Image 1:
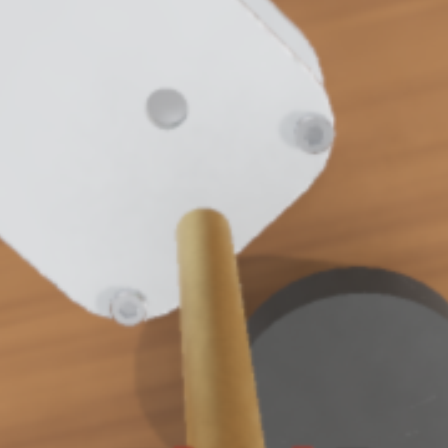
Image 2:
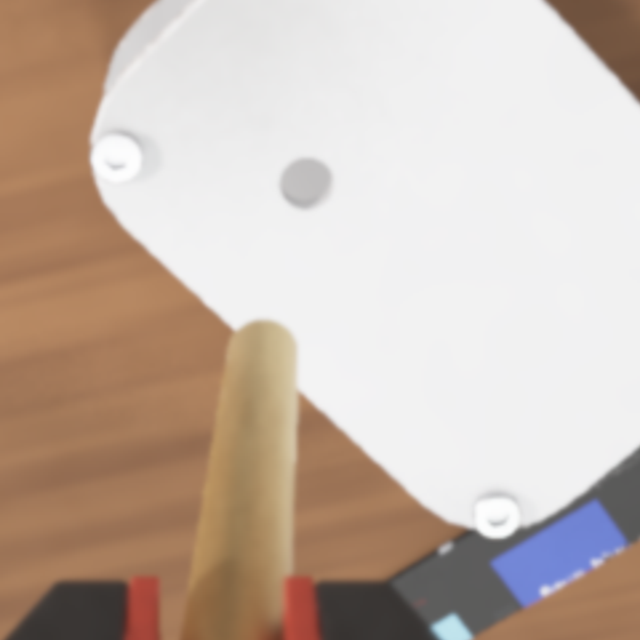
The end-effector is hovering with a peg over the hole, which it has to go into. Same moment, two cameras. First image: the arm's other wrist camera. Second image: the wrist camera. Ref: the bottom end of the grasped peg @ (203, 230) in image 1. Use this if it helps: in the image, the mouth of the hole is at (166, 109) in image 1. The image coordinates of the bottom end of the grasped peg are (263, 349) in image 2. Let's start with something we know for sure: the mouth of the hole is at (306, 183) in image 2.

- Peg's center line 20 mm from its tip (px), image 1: (213, 326)
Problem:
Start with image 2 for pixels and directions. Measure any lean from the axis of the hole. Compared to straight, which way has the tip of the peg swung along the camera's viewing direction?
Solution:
Away from the camera
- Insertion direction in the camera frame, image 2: [0.01, -0.38, 0.92]
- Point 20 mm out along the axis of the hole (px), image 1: (158, 153)
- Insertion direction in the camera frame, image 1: [0.01, -0.38, 0.92]
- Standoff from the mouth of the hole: 45.5 mm
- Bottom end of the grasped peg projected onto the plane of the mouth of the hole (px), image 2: (250, 182)
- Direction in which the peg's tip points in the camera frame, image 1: [-0.06, -0.44, 0.90]
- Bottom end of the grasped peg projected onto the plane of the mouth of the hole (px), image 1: (210, 110)
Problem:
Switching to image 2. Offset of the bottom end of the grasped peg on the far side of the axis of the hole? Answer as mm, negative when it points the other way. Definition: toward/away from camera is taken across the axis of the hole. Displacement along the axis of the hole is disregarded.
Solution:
-1.1
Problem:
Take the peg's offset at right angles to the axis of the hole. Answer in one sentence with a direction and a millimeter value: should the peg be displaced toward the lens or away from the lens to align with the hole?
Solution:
It should be displaced 1.1 mm away from the lens.
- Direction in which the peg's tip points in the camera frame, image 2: [0.07, -0.32, 0.95]
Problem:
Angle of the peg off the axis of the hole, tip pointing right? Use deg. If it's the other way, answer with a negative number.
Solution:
3
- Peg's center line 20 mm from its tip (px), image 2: (254, 446)
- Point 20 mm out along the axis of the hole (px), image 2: (318, 246)
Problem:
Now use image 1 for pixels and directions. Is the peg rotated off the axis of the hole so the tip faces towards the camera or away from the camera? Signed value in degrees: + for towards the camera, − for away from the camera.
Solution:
3
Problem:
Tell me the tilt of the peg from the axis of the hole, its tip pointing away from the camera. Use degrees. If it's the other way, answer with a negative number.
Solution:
-3
